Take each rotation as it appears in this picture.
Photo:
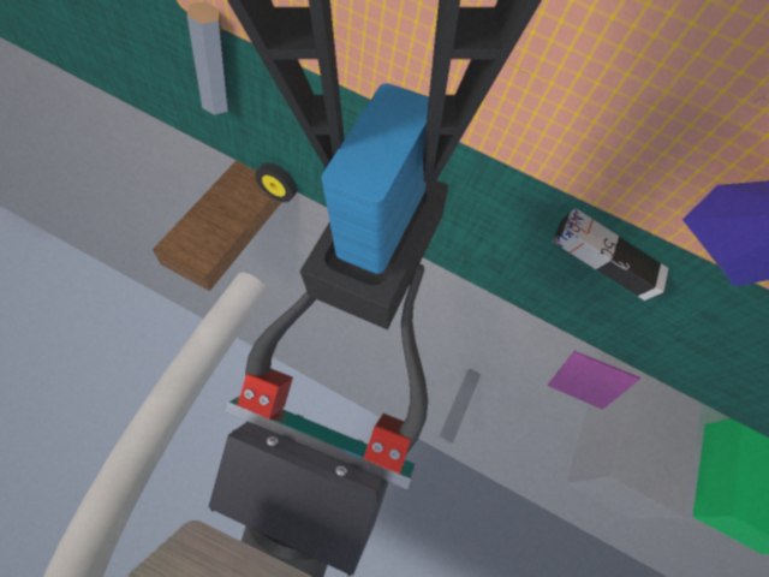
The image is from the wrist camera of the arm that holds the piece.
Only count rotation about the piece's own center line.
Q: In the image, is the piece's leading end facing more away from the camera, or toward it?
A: away
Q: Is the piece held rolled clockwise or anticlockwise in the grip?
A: clockwise
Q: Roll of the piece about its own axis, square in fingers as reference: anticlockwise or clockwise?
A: clockwise
